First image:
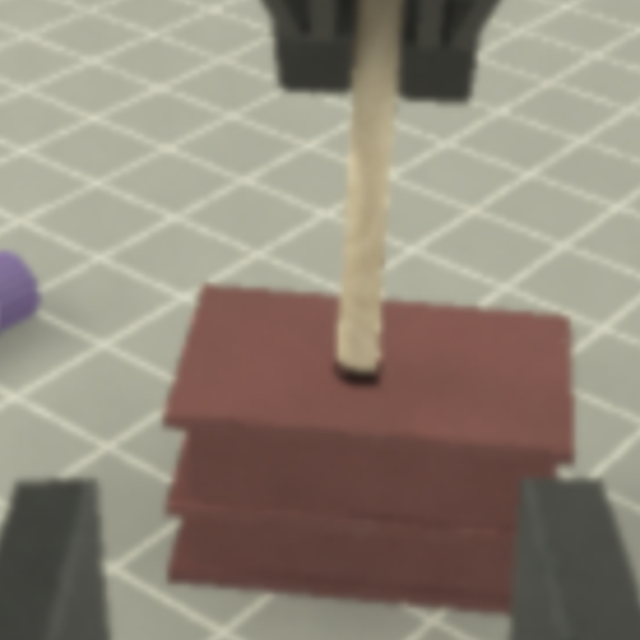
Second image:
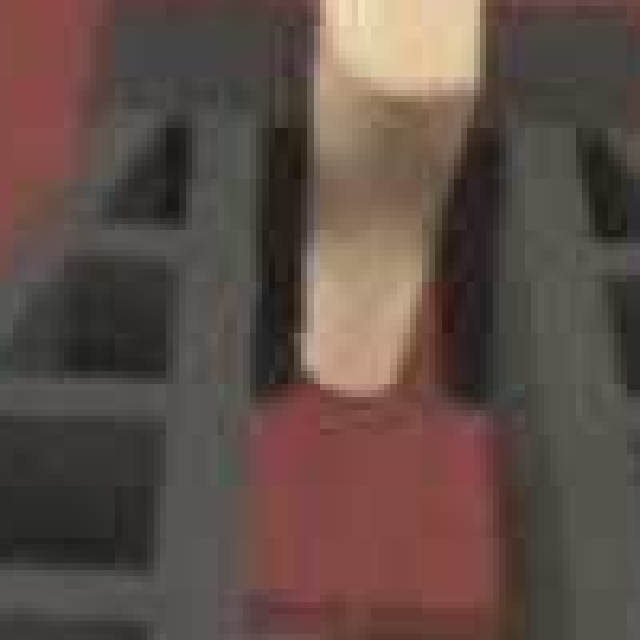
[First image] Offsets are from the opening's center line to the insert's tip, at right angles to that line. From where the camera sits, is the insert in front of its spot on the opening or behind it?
in front
